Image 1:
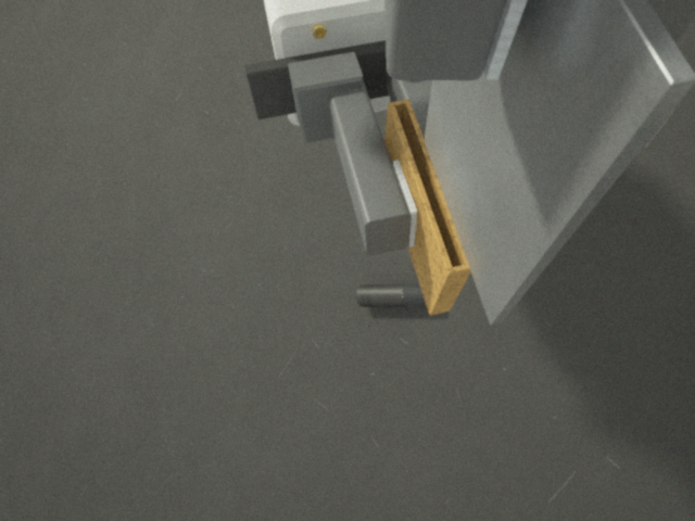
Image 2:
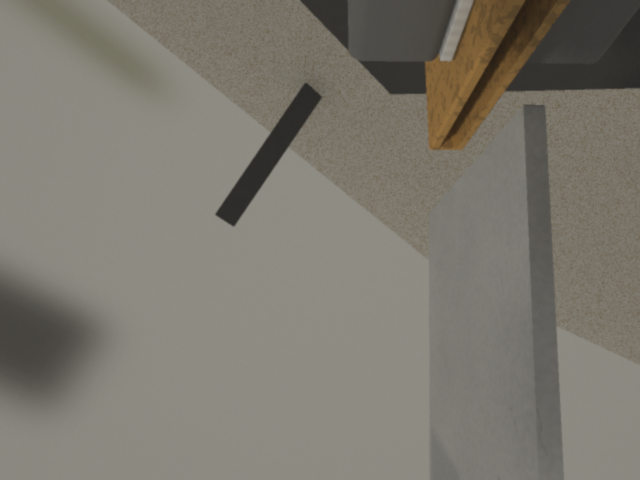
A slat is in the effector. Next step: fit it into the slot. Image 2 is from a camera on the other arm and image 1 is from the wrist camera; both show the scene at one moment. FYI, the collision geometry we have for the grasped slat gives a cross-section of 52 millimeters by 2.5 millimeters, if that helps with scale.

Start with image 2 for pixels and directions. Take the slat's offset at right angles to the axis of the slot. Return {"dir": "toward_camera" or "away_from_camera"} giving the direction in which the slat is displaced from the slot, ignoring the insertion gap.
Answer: {"dir": "away_from_camera"}
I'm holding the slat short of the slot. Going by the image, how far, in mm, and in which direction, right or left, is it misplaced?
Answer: 5 mm, left
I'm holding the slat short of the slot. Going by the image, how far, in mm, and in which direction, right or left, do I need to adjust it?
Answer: 5 mm, right
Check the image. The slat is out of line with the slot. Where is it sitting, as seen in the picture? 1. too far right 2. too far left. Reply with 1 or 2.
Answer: 2
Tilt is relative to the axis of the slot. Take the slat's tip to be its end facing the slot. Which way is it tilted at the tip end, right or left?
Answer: right
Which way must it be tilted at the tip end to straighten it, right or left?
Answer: left
